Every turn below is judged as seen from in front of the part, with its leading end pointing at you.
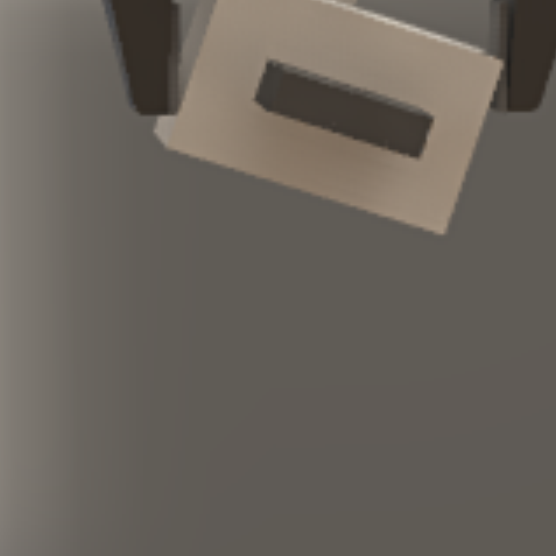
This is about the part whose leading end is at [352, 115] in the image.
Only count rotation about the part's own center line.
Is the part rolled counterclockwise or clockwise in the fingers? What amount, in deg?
clockwise, 18°
